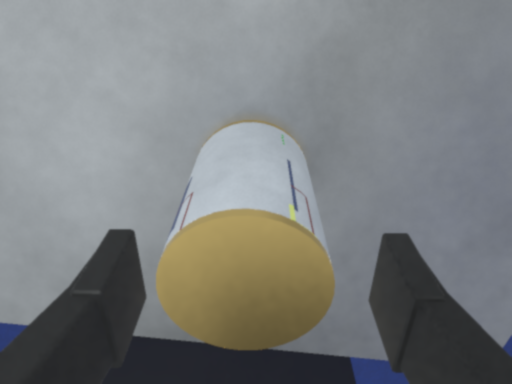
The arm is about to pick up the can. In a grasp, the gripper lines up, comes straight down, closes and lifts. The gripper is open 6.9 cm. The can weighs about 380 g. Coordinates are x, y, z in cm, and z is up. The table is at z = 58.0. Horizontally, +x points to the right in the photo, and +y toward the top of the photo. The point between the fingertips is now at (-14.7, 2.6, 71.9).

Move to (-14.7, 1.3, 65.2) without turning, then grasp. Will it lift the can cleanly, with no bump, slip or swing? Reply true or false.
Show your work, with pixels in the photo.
Open fingertips: (184, 193) and (331, 195)
Their height above the table: 7.2 cm
Way in: a finger hits the can at (164, 251).
Answer: false

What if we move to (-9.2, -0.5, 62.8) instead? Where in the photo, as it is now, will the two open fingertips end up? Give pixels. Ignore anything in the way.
(295, 200) and (421, 202)

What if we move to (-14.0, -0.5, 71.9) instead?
(175, 337) and (379, 340)
